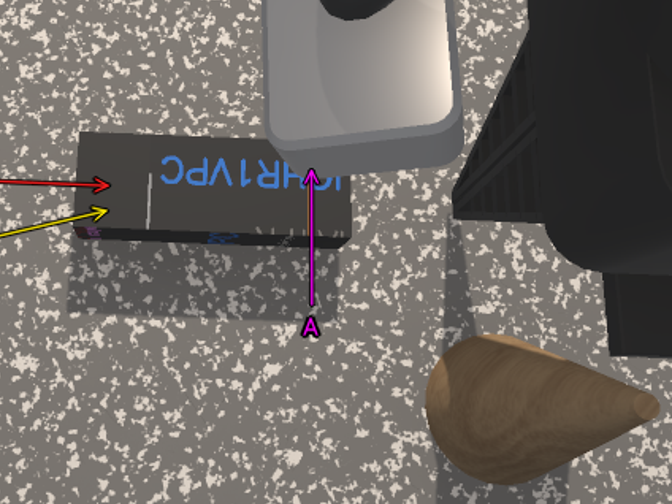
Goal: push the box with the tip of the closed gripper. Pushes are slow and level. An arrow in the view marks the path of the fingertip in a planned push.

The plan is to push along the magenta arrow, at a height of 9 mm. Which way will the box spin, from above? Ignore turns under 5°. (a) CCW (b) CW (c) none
a
